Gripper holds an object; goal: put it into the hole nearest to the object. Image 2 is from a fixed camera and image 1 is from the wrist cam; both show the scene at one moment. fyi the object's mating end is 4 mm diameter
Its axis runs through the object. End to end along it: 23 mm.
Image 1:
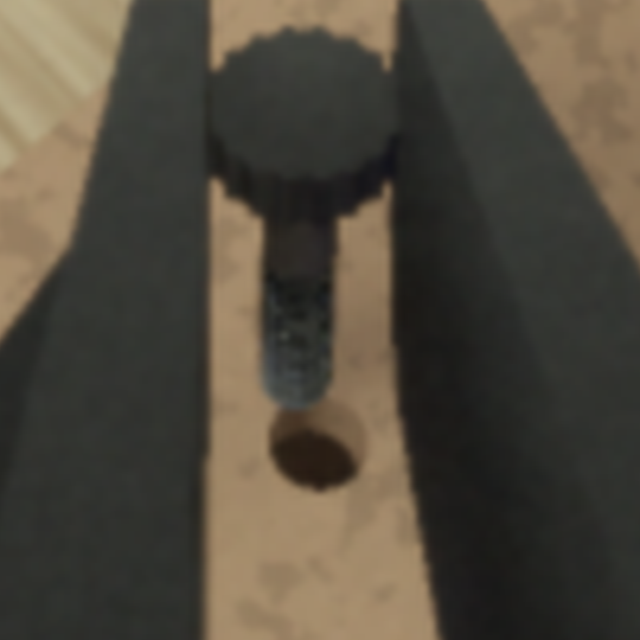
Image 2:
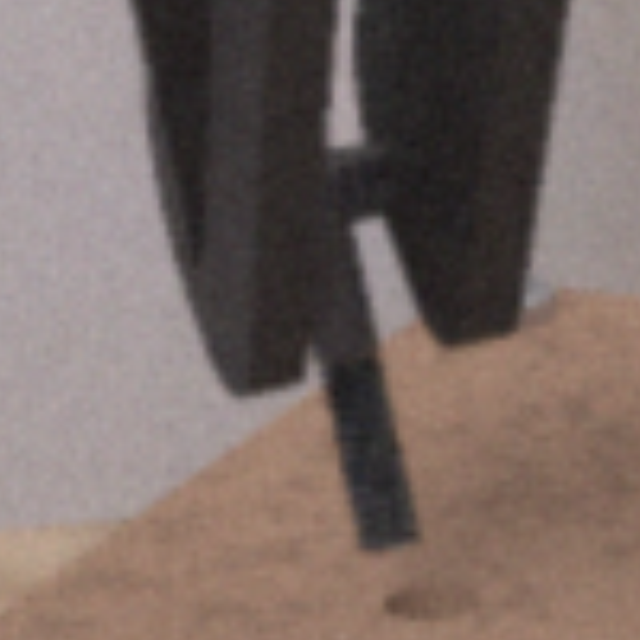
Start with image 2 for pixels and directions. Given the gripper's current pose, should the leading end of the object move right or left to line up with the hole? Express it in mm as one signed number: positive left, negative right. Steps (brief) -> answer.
Lower end at (390, 544), hole at (431, 602)
Gap along the axis ≈ 3.0 mm
Pushed straight in, it lands at (396, 592)
Its miss has a component of 34.2 px left
Scale that way ≈ 17.55 px/mm
Offset = 34.2 / 17.55 = 1.9 mm
=> -1.9

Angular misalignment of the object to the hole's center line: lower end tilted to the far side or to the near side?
Near side

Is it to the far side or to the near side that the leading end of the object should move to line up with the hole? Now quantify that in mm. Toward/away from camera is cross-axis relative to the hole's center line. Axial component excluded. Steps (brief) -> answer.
Image 2: lower end at (390, 544), hole at (431, 602)
Image 1: lower end at (295, 380), hole at (318, 443)
Let g be the gap along the axis, d the offset away from image 2's camera, and s the offset to the right in image 2
s ≈ -1.9 mm
In image 2 it looks 3.5 mm out along the axis: 0.93 g + 0.38 d = 3.5
In image 1 it looks 2.9 mm out along the axis: 0.38 g + 0.92 d + 0.01 s = 2.9
Solving: g = 3.0 mm, d = 1.9 mm
=> Near side, 1.9 mm
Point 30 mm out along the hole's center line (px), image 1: (379, 191)
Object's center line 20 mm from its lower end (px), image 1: (302, 141)
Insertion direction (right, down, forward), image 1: [-0.06, 0.51, 0.86]
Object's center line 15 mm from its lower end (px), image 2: (335, 296)
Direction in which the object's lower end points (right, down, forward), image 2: [0.23, 0.97, 0.07]
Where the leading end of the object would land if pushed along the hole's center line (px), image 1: (290, 402)
